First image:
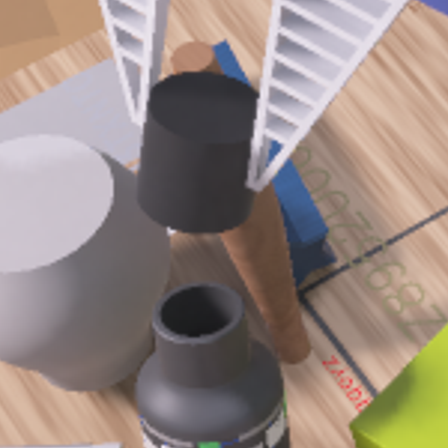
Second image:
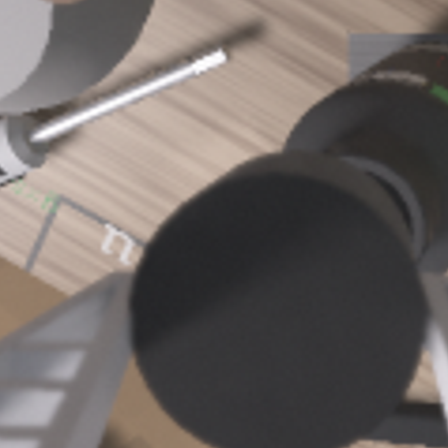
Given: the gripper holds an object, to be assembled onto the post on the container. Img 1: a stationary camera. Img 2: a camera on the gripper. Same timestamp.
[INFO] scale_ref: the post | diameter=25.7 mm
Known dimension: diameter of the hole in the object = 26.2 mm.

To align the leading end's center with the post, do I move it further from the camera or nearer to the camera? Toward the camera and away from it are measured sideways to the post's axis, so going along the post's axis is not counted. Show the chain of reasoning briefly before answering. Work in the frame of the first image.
The first image: leading end at (194, 198), post at (198, 311)
The second image: leading end at (296, 265), post at (350, 228)
Let g be the gap along the axis, d the offset away from the first image's camera, and s the offset to the right in the first image
s ≈ 3.5 mm
In the first image it looks 30.4 mm out along the axis: 0.74 g + 0.68 d = 30.4
In the second image it looks -2.8 mm across the axis (right is positive): -0.96 d + 0.28 s = -2.8
Solving: g = 37.5 mm, d = 3.9 mm
So: nearer
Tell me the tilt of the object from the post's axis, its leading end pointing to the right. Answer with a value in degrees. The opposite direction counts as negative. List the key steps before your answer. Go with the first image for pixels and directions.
Leading end at (194, 198)
30 mm back along its center line: (208, 110)
If it were straight, that would be at (182, 110)
The difference has a component of 25.9 px to the right
At about 3.95 px/mm, that's 25.9 / 3.95 = 6.6 mm
Its rear end leans asin(6.6 / 30) = 13° that way, so its leading end points to the left
So: -13
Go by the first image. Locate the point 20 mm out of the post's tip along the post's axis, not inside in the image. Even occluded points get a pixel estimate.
(190, 257)
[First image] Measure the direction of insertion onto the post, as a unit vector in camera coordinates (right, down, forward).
[-0.06, 0.75, 0.66]
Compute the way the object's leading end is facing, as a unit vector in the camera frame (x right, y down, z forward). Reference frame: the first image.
[-0.27, 0.76, 0.60]
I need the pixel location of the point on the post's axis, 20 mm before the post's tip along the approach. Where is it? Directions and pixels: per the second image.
(324, 263)
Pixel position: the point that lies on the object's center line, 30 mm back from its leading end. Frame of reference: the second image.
(276, 318)
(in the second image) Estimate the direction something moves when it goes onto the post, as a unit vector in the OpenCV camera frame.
[0.25, -0.24, 0.94]
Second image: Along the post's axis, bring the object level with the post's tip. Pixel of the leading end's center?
(352, 198)
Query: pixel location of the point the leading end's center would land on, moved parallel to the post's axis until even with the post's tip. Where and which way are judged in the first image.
(209, 299)
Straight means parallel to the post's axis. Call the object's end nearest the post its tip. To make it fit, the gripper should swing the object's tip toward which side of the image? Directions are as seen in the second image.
Right
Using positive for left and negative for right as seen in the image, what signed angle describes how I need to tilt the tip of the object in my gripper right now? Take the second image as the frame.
-10°
